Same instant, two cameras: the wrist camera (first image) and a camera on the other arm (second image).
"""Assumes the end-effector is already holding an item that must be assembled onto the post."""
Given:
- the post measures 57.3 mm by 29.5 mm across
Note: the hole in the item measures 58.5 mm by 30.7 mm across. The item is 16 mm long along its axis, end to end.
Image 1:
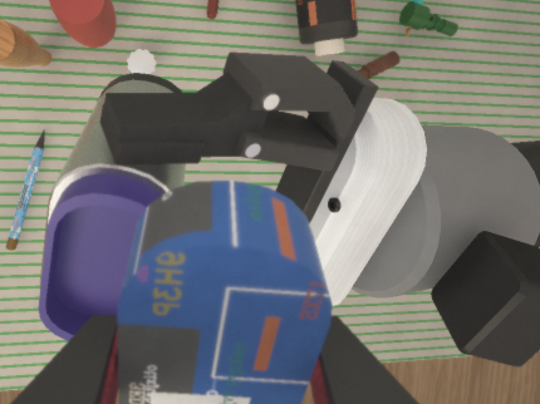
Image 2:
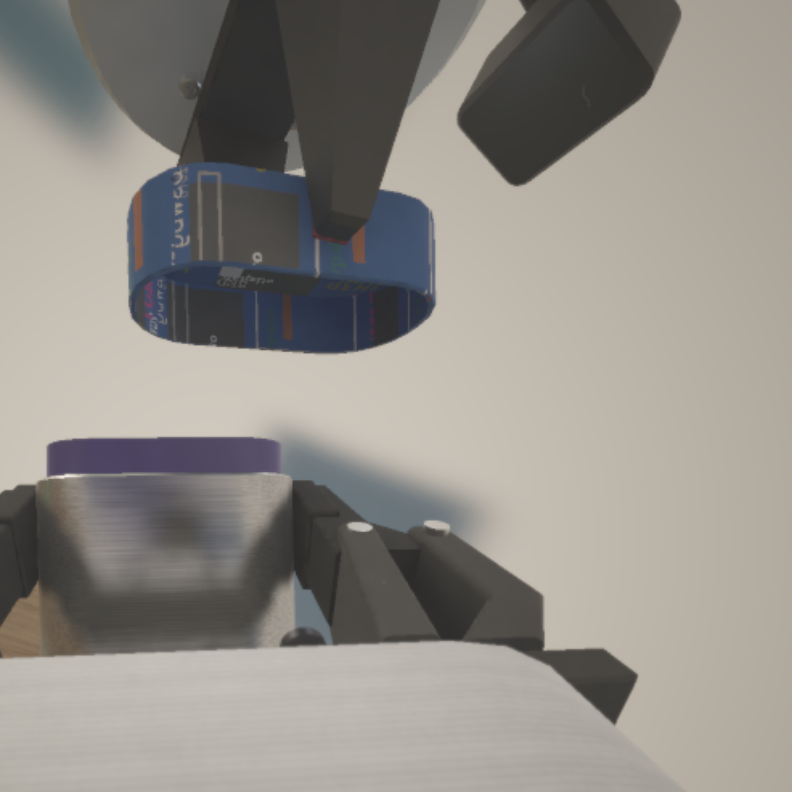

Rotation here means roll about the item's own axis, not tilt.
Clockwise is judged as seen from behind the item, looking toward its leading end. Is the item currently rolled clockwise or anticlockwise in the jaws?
Clockwise
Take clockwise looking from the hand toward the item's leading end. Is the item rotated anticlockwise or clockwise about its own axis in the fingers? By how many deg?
Clockwise, 6 degrees
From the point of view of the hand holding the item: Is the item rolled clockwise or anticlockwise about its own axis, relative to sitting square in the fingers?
Clockwise
